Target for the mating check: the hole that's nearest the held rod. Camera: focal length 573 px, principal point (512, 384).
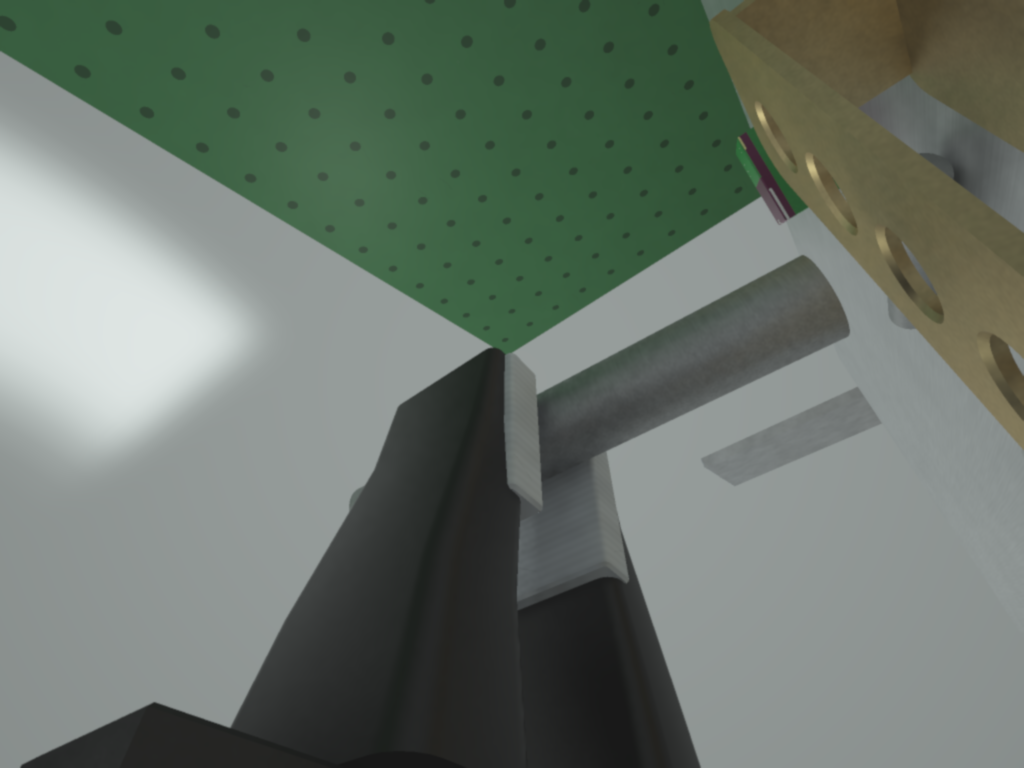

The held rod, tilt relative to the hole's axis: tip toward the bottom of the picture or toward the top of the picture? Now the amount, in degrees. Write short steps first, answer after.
Tip at (823, 296)
30 mm back along its center line: (644, 385)
If it were straight, that would be at (649, 388)
The difference has a component of 4.6 px toward the top of the picture
At about 5.92 px/mm, that's 4.6 / 5.92 = 0.8 mm
Its tail end leans asin(0.8 / 30) = 2° that way, so its tip points toward the bottom of the picture
So: down, 2 degrees
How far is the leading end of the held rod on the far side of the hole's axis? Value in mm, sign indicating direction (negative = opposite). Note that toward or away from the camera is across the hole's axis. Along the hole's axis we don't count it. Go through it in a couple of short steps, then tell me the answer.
Tip at (823, 296), hole at (908, 273)
Gap along the axis ≈ 10.0 mm
Pushed straight in, it lands at (892, 259)
Its miss has a component of 5.5 px further from the camera
Scale that way ≈ 1.64 px/mm
Offset = 5.5 / 1.64 = 3.4 mm
So: 3.4
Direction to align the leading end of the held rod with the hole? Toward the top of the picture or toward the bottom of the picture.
down
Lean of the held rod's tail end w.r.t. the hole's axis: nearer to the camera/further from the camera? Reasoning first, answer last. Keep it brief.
Tip at (823, 296)
30 mm back along its center line: (644, 385)
If it were straight, that would be at (649, 388)
The difference has a component of 4.3 px nearer to the camera
At about 1.25 px/mm, that's 4.3 / 1.25 = 3.4 mm
Its tail end leans asin(3.4 / 30) = 7° that way, so its tip points further from the camera
So: nearer
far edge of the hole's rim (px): (897, 278)
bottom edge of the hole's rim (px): (936, 318)
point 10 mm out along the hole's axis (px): (835, 311)
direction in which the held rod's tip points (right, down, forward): [0.84, -0.46, -0.29]
